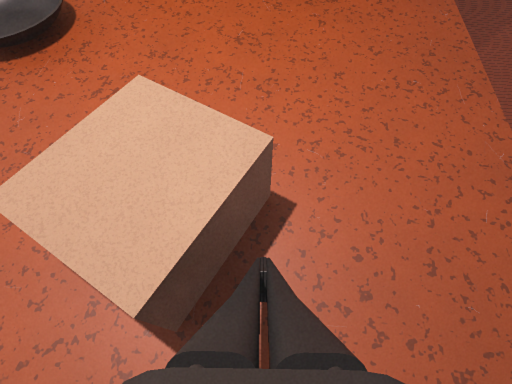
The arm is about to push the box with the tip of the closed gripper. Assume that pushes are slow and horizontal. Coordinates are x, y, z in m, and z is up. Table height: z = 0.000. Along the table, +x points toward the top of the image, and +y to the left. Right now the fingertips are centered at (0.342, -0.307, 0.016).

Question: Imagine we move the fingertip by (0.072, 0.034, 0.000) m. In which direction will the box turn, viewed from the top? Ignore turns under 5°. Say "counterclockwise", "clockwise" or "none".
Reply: counterclockwise

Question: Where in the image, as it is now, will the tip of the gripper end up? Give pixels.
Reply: (214, 171)

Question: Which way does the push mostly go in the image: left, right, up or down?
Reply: up

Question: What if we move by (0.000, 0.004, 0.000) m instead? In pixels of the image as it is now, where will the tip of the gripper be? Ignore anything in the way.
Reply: (256, 270)

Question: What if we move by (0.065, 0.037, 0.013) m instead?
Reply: (207, 170)

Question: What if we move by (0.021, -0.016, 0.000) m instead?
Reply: (288, 236)

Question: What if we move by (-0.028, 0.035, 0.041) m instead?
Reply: (182, 312)

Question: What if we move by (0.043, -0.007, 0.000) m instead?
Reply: (273, 206)

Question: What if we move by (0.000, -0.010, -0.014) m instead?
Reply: (278, 276)
